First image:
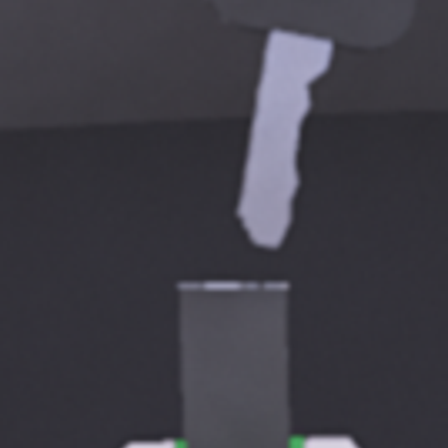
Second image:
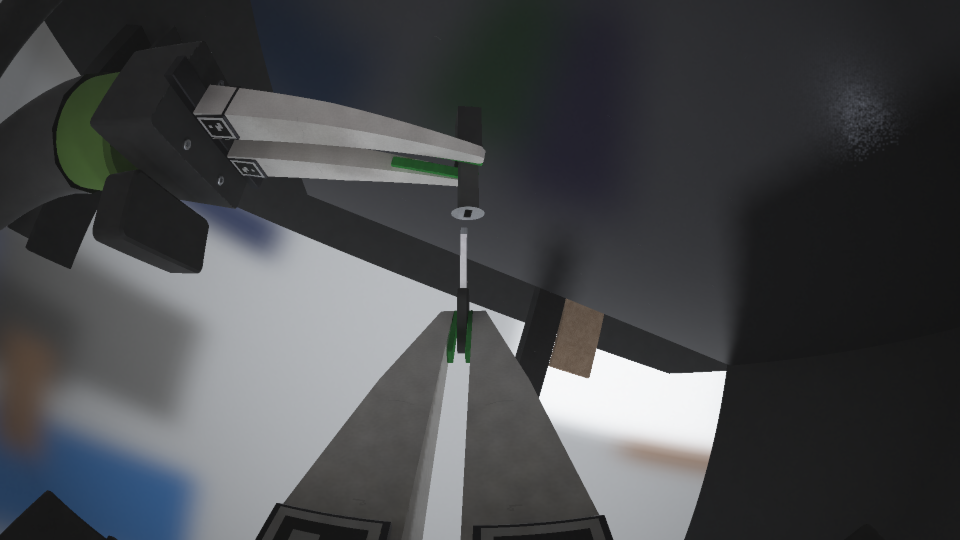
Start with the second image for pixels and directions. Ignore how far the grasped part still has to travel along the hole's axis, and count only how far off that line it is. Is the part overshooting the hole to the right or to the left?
left

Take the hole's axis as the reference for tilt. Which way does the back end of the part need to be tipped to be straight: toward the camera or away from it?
The back end needs to be tipped toward the camera.

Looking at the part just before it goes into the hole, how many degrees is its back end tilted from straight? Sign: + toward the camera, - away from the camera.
-11°

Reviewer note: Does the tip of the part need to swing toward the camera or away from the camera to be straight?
The tip needs to swing 11° away from the camera.

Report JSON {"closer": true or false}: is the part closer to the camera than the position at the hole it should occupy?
{"closer": false}

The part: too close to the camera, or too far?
Too far
